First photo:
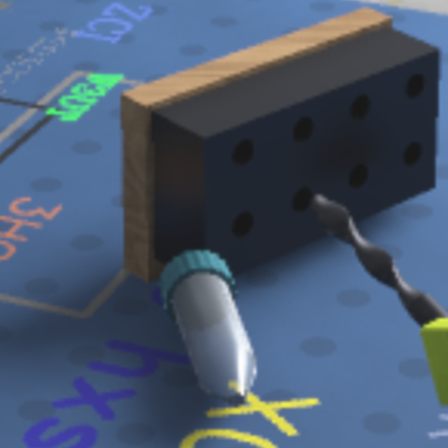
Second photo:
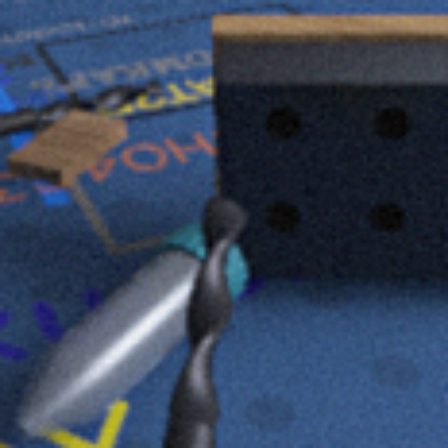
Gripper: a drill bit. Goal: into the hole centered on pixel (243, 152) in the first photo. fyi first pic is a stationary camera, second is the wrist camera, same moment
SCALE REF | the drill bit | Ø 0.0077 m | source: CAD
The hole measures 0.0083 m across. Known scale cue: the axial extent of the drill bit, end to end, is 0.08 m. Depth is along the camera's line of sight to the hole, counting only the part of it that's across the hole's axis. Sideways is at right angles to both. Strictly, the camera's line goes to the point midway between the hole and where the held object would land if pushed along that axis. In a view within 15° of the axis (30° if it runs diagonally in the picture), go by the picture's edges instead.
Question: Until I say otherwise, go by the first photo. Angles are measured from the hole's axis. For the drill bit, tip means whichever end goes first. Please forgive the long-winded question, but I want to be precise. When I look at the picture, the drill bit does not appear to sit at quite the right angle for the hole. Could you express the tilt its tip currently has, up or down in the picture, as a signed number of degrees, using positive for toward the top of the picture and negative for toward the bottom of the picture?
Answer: +15°
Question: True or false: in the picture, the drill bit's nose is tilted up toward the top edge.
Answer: True
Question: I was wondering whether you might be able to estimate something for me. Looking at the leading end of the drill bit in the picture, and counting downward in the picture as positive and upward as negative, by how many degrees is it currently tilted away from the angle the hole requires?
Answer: -15°
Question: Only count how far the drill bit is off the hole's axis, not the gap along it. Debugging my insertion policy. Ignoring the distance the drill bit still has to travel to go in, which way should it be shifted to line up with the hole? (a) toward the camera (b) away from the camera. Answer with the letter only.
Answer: b
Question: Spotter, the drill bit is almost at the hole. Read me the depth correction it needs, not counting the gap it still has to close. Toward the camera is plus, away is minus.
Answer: -11.5 mm
